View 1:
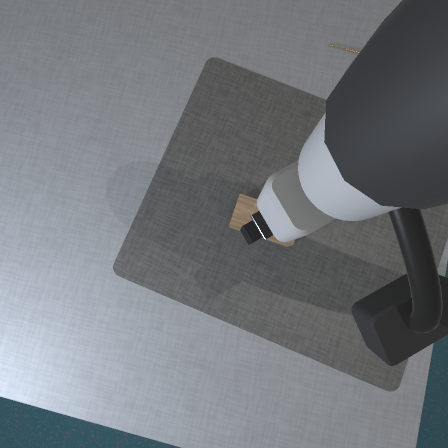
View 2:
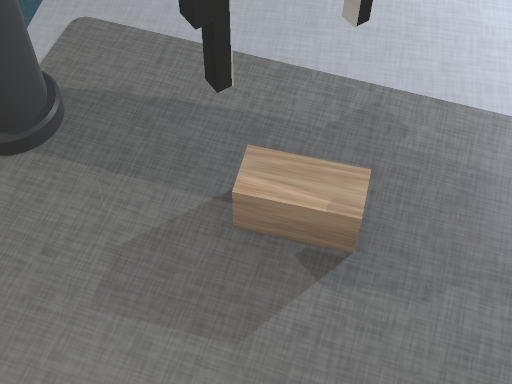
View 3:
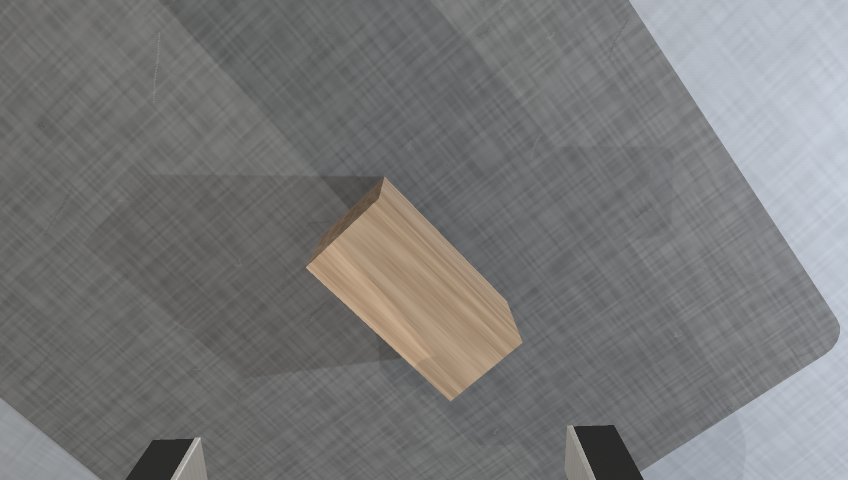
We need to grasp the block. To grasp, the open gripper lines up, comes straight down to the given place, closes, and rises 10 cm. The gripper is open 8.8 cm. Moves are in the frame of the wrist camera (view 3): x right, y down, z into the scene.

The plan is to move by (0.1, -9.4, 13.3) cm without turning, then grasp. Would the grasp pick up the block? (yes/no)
no
